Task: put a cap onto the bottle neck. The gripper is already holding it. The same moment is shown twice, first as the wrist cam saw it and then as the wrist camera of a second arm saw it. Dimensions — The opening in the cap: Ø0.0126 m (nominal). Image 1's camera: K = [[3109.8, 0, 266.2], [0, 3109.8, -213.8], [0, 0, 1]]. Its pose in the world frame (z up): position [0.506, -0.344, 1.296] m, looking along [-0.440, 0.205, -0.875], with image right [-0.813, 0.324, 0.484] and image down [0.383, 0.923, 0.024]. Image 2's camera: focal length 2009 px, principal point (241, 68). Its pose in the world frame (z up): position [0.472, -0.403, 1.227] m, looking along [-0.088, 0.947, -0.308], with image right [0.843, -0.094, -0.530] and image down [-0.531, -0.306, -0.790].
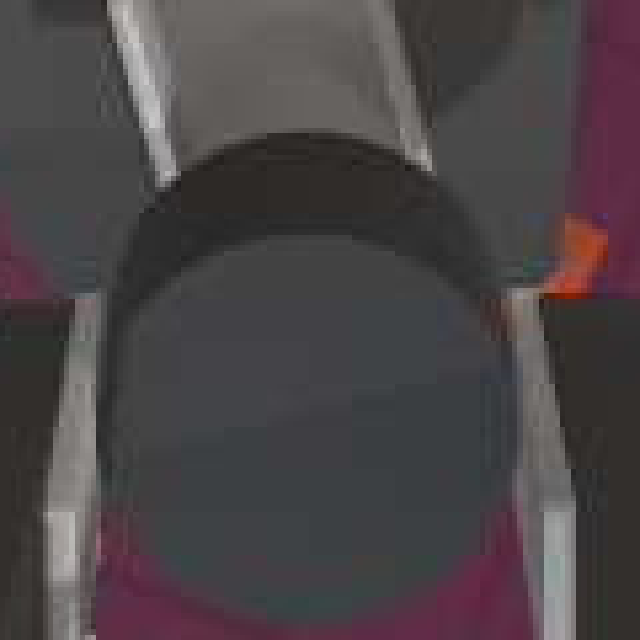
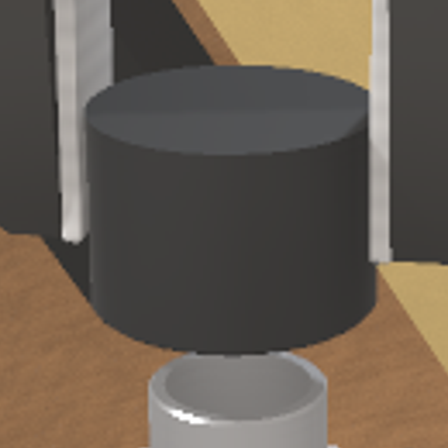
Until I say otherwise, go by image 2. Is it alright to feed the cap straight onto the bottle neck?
Yes. It's lined up and straight, so push it straight on.
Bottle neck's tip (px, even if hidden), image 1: (300, 258)
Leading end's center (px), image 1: (306, 311)
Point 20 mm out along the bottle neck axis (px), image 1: (303, 460)
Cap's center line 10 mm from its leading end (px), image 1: (307, 413)
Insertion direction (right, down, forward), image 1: [0.01, -0.24, 0.97]
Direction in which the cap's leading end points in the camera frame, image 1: [0.01, -0.24, 0.97]
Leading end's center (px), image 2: (234, 297)
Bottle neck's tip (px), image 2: (238, 382)
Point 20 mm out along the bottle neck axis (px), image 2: (233, 58)
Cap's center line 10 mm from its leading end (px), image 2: (232, 136)
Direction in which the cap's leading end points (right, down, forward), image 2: [0.01, 0.96, 0.29]
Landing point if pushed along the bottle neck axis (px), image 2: (235, 380)
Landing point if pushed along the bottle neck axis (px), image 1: (305, 263)
